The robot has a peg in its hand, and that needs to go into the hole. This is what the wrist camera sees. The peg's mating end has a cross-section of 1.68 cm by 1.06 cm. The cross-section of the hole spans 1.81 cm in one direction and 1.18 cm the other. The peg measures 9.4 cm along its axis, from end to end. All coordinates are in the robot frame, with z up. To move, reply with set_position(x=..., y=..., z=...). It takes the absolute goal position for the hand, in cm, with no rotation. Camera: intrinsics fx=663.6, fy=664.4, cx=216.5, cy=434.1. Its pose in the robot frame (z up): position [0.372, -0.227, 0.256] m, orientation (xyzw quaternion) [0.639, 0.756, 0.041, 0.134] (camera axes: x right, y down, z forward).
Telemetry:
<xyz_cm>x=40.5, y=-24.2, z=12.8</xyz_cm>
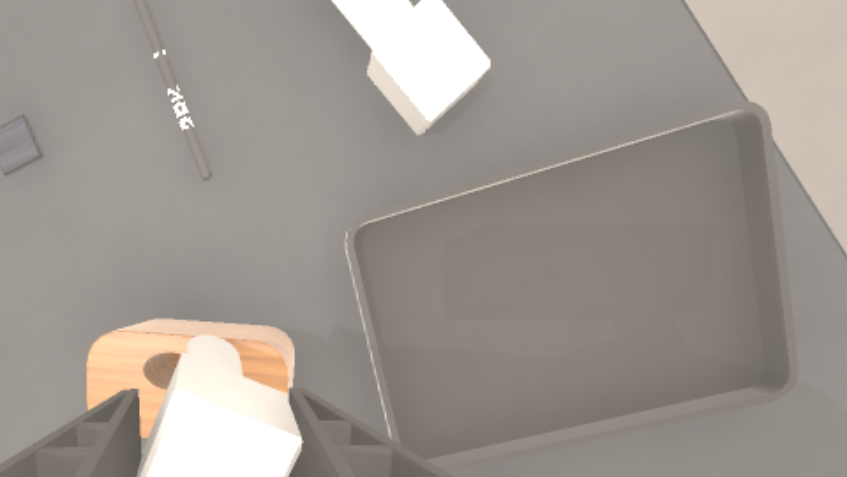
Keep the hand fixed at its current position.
set_position(x=40.5, y=-24.2, z=12.8)
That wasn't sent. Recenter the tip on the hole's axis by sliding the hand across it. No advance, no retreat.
set_position(x=41.3, y=-25.5, z=12.8)
